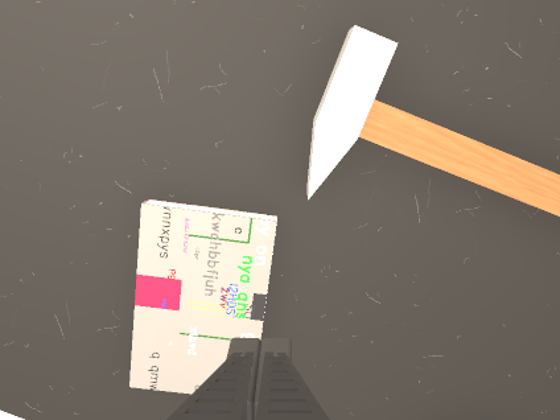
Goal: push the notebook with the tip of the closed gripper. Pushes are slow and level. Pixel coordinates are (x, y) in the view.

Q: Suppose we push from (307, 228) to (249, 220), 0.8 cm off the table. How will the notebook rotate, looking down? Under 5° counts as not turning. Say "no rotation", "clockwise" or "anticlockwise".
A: anticlockwise
